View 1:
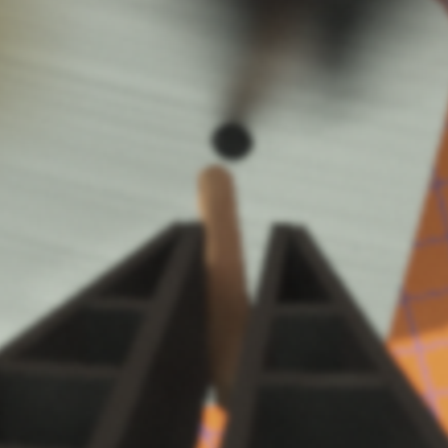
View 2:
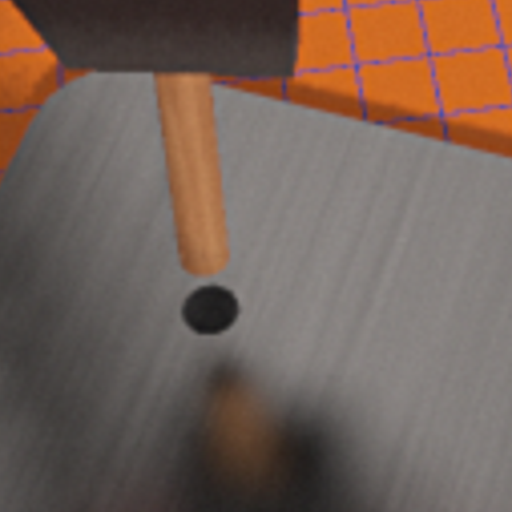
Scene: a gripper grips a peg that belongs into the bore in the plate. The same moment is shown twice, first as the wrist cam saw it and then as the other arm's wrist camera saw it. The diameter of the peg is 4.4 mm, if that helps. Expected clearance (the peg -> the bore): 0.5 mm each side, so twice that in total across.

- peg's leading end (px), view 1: (215, 181)
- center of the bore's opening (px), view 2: (210, 309)
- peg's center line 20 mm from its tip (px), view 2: (184, 96)
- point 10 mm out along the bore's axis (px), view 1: (223, 173)
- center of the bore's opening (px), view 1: (232, 142)
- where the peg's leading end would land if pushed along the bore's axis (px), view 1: (225, 146)

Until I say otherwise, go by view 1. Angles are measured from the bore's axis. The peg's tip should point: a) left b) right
b
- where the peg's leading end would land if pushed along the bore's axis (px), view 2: (215, 318)
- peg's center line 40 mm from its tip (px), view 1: (233, 352)

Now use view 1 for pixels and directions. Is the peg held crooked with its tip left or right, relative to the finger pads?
left
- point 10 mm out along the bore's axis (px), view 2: (199, 253)
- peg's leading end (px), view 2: (204, 256)

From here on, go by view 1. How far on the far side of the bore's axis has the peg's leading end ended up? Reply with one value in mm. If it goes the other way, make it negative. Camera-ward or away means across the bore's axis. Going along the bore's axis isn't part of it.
0.8

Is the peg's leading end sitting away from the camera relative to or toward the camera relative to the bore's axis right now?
away

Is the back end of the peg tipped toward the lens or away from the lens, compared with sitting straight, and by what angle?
Toward the lens, 2.5°

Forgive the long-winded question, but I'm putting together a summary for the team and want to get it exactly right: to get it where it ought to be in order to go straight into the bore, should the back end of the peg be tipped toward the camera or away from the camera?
Away
